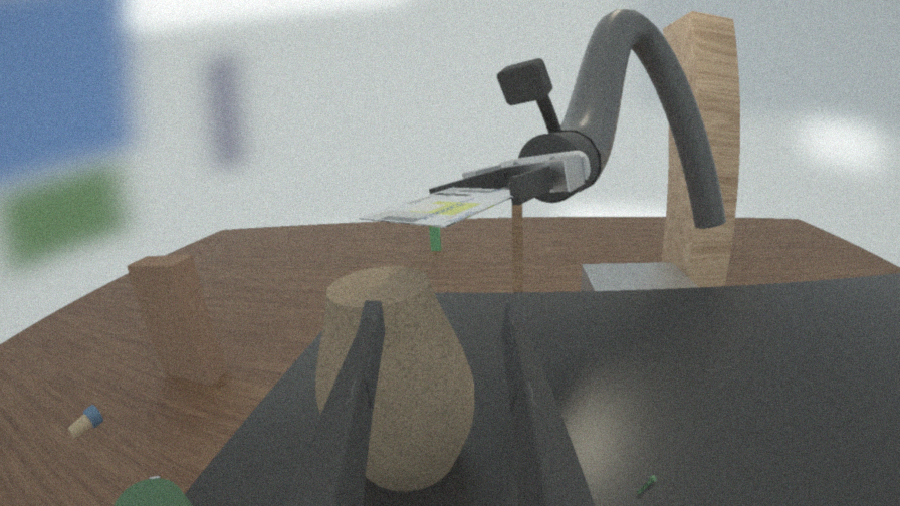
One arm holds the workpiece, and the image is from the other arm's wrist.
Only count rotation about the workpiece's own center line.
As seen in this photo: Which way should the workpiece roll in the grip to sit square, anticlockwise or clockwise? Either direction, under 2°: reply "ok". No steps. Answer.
Anticlockwise
